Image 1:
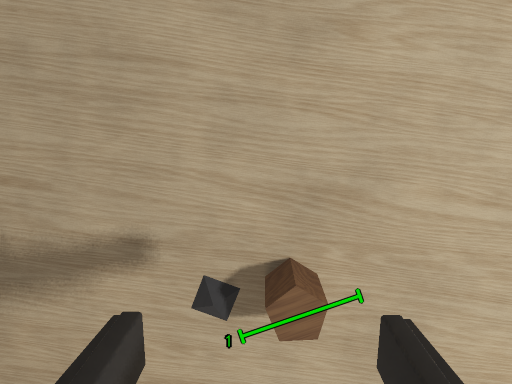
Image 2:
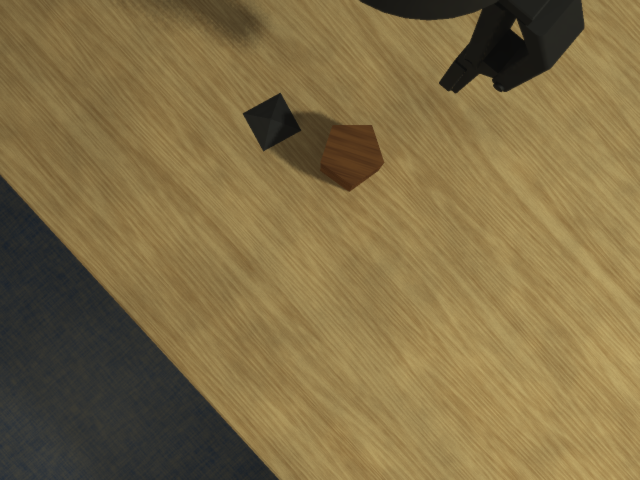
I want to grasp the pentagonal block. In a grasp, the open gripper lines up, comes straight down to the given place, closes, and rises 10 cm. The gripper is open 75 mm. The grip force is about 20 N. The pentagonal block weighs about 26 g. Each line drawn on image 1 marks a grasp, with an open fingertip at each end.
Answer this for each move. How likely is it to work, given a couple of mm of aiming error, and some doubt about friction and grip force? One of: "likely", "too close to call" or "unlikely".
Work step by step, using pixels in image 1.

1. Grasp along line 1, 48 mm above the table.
Open fingertips: (241, 336) and (359, 295)
Way in: clear.
Between the pads: nothing. They close 4 mm short of it.
Answer: unlikely
